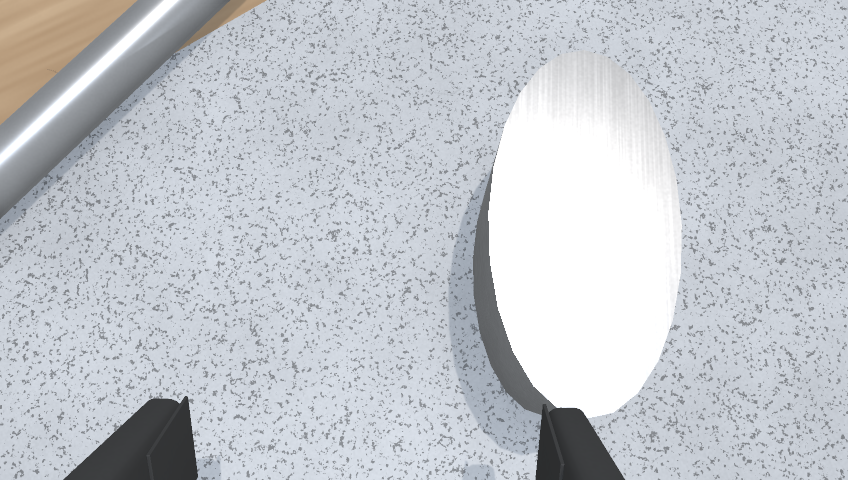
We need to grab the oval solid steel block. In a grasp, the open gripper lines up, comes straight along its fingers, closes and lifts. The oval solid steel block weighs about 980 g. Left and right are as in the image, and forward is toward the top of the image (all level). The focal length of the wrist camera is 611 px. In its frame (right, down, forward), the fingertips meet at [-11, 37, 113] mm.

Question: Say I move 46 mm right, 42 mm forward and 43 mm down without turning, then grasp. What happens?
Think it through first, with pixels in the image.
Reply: Open fingertips: [436, 268] and [672, 273]
Their height above the table: 12 mm
Way in: clear.
The fingers overlap it by 44 mm from their tips.
Width at the pads: 42 mm
Once gripped, the pads press on it head-on.
Weight: about 980 g
Center of mass: [563, 243]
The pads can hold that.
Answer: It's held firmly, and lifts cleanly.
